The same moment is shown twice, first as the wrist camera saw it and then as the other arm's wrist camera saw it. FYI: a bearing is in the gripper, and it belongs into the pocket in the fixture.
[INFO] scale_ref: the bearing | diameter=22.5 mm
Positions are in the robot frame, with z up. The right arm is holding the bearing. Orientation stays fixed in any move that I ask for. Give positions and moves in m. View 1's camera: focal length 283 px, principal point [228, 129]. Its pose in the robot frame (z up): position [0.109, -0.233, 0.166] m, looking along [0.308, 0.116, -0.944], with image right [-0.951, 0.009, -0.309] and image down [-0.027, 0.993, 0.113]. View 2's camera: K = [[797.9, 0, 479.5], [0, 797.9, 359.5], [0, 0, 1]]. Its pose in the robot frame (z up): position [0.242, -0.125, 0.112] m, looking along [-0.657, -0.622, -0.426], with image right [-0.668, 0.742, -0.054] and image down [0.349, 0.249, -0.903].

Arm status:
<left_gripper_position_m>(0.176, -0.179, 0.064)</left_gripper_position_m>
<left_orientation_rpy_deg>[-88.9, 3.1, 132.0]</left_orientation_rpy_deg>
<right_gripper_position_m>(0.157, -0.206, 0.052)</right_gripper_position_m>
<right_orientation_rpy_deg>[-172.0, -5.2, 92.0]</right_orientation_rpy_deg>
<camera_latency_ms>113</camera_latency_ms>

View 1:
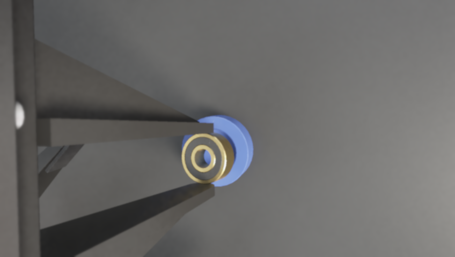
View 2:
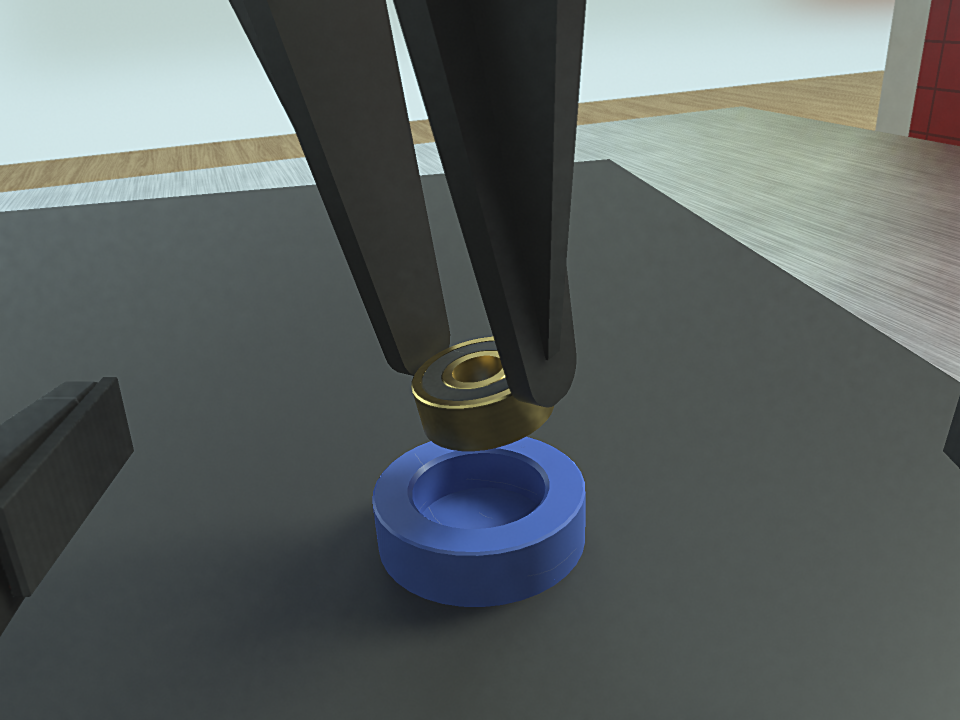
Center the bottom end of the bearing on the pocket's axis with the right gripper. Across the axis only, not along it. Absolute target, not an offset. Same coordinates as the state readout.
(0.161, -0.206, 0.052)
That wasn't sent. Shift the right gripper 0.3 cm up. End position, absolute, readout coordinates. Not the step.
(0.157, -0.206, 0.055)
